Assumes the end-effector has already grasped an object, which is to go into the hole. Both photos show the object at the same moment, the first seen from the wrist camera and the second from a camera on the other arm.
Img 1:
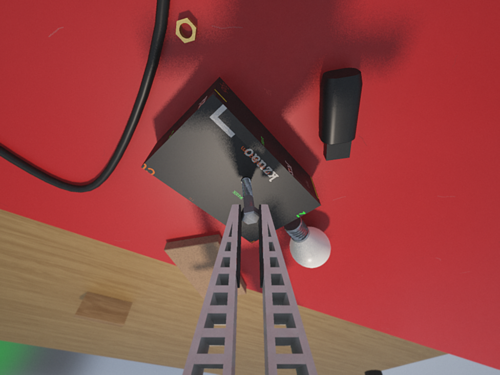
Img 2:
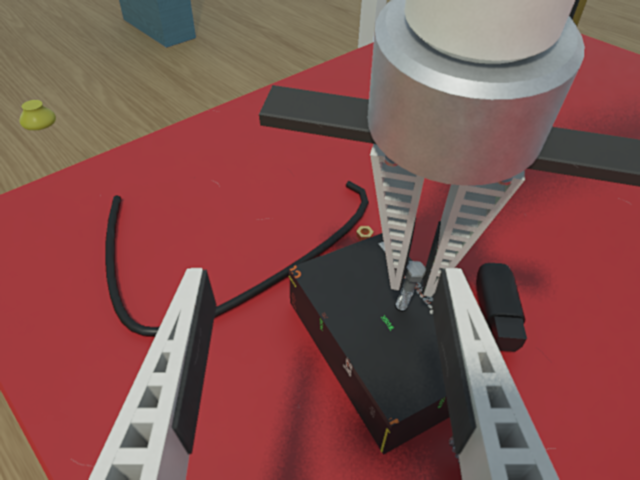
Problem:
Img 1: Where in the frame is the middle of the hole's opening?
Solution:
[246, 180]
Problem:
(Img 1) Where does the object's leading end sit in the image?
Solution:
[246, 180]
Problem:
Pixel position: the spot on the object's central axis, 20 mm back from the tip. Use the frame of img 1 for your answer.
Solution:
[248, 203]
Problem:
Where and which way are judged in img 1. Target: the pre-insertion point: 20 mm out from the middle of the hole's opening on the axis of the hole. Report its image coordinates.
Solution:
[245, 202]
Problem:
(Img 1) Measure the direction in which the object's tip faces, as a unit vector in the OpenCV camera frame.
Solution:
[-0.09, -0.66, 0.75]
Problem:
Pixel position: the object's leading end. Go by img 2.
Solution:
[401, 305]
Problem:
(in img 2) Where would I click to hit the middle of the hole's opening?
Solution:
[401, 306]
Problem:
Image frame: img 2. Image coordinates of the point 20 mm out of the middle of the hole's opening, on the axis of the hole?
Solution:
[407, 281]
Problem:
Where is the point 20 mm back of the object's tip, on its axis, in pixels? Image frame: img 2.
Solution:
[410, 282]
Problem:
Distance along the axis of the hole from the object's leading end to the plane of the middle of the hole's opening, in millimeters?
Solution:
0.4 mm
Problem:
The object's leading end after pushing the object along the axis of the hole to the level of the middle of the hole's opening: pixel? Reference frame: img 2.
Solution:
[401, 306]
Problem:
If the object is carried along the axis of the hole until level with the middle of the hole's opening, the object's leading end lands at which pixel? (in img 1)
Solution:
[246, 180]
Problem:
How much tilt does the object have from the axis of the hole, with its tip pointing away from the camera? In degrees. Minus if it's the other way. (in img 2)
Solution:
2
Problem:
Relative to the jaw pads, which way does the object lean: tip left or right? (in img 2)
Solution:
left
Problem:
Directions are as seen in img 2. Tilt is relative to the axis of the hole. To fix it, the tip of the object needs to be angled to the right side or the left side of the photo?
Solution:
It needs to be angled to the right side.
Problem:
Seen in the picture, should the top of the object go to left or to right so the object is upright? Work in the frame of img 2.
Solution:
left
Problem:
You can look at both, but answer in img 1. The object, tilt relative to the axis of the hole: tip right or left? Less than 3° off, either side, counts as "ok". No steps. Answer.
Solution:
left
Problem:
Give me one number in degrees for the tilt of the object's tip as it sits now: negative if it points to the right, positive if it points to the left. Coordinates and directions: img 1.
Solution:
+5°
